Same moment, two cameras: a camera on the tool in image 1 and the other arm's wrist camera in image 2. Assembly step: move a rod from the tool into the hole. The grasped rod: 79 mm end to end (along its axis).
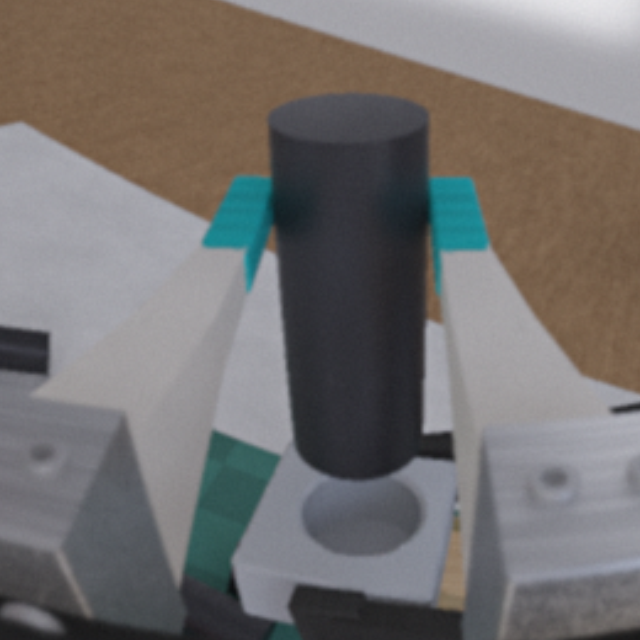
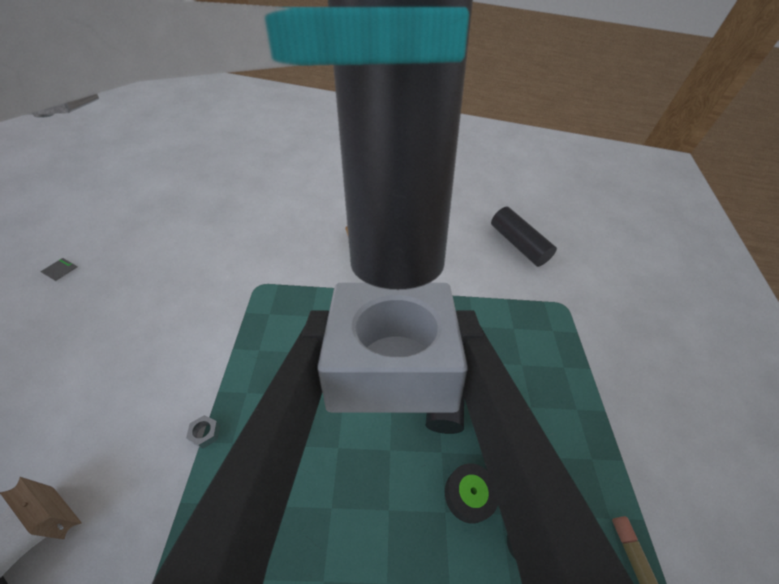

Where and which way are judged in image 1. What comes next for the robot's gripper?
It's lined up and straight, so slide it straight in.
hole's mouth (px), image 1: (361, 508)
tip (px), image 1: (358, 435)
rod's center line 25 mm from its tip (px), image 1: (355, 352)
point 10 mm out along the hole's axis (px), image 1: (360, 483)
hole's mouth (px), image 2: (396, 323)
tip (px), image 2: (397, 261)
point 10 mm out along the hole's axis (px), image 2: (397, 302)
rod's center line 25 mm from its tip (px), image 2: (398, 185)
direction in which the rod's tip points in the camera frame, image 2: [0.00, 0.78, 0.62]
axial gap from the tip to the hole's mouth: 27.1 mm
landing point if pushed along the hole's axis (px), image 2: (396, 323)
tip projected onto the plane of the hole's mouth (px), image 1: (361, 508)

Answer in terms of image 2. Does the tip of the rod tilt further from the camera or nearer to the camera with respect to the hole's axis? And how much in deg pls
0.0 deg
